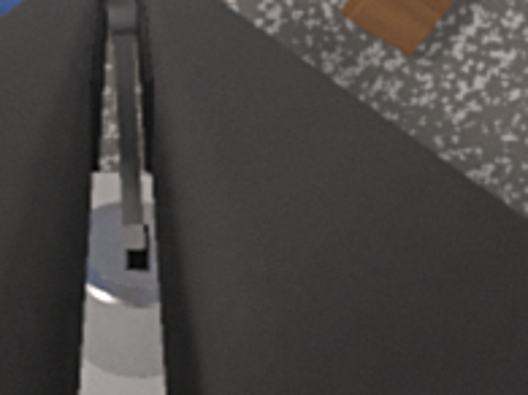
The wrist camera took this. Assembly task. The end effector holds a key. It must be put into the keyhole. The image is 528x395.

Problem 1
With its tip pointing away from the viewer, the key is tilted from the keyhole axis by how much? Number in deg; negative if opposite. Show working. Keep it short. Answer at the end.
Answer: If it were straight, the key would be seen about 50° from end-on
It's seen about 82° from end-on
Its rear end leans 82 - 50 = 32° away from the viewer, so its tip points toward the viewer
Answer: -32
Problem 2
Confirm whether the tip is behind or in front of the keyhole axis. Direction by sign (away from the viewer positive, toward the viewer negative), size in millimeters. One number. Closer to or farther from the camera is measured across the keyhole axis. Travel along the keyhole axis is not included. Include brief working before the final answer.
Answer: Tip at (134, 246), keyhole at (137, 246)
Gap along the axis ≈ 4.3 mm
Pushed straight in, it lands at (131, 275)
Its miss has a component of 29.9 px toward the viewer
Scale that way ≈ 5.53 px/mm
Offset = 29.9 / 5.53 = 5.4 mm
Answer: -5.4
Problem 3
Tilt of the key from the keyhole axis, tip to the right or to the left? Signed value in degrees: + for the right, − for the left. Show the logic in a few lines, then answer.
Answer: Tip at (134, 246)
30 mm back along its center line: (122, 13)
If it were straight, that would be at (150, 25)
The difference has a component of 32.5 px to the left
At about 7.73 px/mm, that's 32.5 / 7.73 = 4.2 mm
Its rear end leans asin(4.2 / 30) = 8° that way, so its tip points to the right
Answer: 8
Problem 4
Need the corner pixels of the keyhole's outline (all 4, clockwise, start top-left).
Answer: (126, 222), (149, 224), (150, 272), (125, 270)
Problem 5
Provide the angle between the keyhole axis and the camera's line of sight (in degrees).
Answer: 50°
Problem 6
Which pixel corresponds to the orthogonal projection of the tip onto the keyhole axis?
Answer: (139, 218)
